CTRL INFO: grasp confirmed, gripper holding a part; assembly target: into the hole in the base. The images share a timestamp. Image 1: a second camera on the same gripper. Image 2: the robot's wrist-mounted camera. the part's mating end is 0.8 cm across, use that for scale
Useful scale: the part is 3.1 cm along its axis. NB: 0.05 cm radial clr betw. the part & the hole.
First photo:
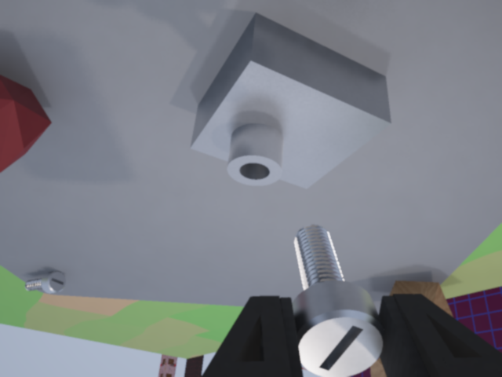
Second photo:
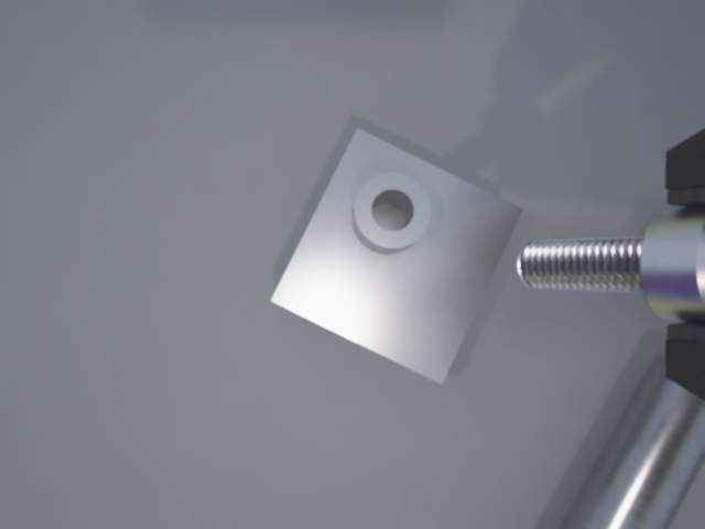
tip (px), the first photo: [311, 238]
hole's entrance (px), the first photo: [254, 171]
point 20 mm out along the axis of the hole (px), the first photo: [249, 232]
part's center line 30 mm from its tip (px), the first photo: [338, 342]
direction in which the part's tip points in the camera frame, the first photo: [-0.03, -0.47, 0.88]
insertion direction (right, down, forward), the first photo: [0.07, -0.85, 0.51]
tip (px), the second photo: [531, 264]
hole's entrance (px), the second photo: [392, 210]
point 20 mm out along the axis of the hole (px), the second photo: [405, 190]
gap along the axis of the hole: 29 mm
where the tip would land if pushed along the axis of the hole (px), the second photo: [484, 277]
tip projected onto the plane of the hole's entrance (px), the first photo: [312, 134]

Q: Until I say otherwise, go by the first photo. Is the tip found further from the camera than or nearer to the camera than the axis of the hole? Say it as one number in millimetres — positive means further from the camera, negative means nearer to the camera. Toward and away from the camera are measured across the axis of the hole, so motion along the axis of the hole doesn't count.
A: -19

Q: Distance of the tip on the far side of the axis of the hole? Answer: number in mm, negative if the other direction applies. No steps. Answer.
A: -19

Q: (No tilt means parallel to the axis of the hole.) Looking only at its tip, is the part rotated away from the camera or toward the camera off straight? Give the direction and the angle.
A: Away from the camera, 31.1°

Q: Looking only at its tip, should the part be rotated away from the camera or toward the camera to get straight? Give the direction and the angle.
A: Toward the camera, 31.1°

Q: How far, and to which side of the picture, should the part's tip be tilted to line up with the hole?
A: 6.0° to the right

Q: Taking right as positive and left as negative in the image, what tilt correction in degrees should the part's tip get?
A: 6.0°
